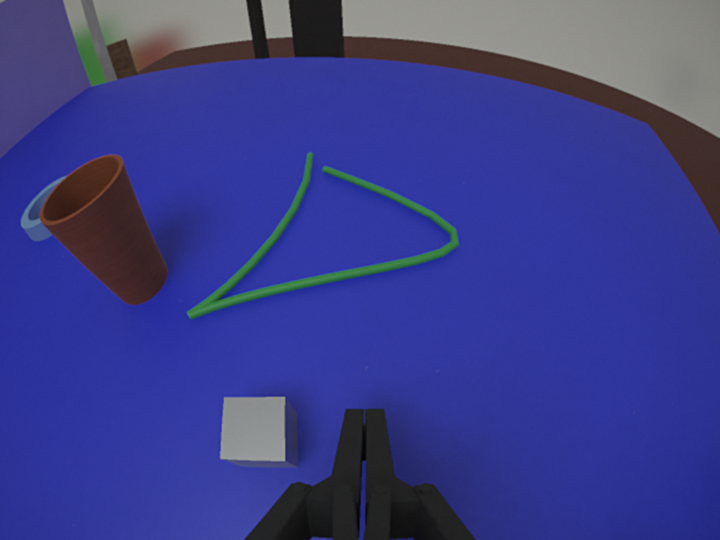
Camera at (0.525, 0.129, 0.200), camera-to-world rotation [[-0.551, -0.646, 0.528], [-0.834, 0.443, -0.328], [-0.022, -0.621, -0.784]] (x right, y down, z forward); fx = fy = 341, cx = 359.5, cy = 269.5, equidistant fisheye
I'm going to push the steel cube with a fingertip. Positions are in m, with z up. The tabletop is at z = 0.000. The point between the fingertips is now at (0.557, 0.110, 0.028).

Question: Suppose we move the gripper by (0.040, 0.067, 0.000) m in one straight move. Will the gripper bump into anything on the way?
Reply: Yes

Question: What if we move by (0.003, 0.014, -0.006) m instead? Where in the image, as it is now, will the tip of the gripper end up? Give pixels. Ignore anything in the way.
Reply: (338, 437)

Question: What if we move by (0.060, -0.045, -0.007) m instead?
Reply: (371, 308)

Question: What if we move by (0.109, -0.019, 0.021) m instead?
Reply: (290, 248)
